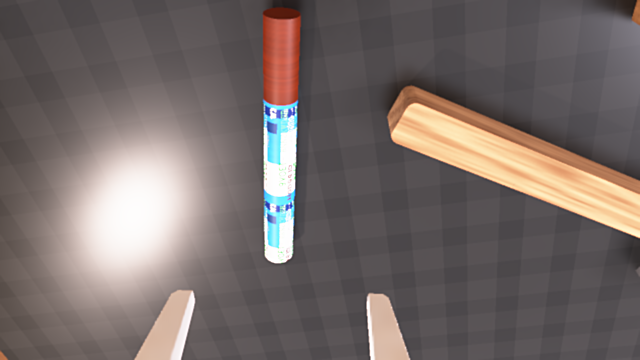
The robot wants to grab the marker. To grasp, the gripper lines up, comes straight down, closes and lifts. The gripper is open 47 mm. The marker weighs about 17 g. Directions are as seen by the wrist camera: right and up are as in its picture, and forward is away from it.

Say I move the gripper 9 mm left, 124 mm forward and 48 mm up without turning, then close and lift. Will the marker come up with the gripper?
Yes.

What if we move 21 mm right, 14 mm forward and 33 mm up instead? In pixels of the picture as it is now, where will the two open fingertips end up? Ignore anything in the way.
(275, 176) and (433, 178)

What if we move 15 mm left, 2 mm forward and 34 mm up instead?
(142, 169) and (313, 172)
